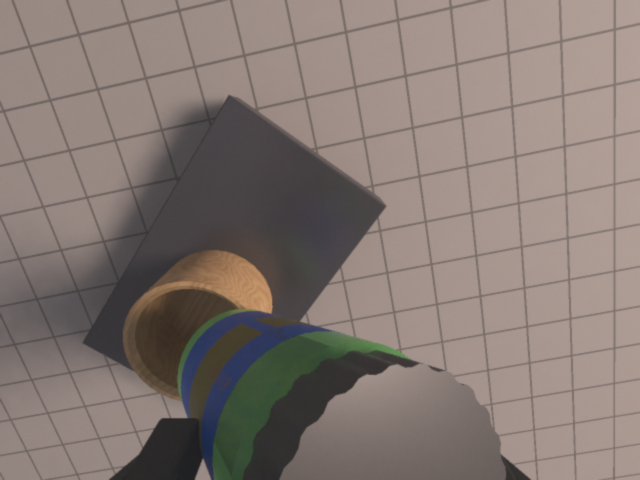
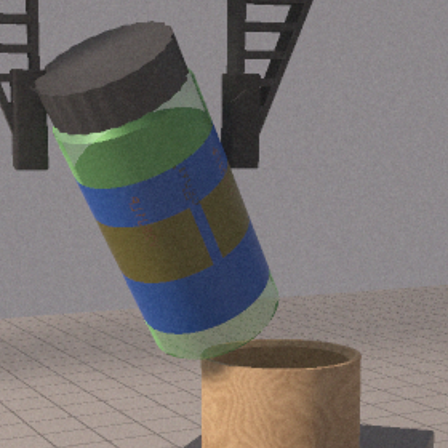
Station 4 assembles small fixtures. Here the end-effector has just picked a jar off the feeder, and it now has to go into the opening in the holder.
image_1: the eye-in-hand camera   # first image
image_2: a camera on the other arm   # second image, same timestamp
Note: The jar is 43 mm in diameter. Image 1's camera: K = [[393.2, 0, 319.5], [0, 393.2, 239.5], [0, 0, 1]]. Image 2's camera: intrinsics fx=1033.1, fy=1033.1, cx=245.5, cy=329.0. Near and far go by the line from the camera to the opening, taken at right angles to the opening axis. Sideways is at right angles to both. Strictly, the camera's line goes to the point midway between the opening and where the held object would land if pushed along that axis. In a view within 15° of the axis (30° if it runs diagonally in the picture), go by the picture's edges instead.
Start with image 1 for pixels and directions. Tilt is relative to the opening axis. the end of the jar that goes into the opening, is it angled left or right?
left

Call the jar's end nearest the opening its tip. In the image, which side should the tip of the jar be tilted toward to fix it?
Right

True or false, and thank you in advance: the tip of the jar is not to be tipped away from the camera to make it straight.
True

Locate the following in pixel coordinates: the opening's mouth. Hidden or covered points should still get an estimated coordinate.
[192, 345]

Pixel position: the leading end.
[240, 369]

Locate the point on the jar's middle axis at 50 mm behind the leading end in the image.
[291, 413]

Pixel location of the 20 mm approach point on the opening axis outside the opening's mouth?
[173, 377]

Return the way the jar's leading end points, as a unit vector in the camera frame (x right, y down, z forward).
[-0.43, 0.08, 0.90]

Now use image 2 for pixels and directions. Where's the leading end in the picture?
[218, 318]

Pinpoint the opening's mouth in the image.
[281, 353]

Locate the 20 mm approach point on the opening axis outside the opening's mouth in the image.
[281, 293]

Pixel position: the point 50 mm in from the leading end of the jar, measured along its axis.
[162, 191]

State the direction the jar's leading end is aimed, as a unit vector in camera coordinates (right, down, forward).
[0.32, 0.75, 0.58]

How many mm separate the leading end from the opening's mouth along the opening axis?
12 mm

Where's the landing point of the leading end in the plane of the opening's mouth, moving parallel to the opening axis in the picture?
[218, 355]

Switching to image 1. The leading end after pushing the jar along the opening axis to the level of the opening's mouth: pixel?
[246, 350]

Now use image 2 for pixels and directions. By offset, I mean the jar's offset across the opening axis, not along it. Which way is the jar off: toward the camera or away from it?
Toward the camera, 4 mm.

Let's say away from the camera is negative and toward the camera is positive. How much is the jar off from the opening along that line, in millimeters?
+4 mm

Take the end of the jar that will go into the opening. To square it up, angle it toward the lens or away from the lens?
Toward the lens

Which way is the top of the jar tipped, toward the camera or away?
toward
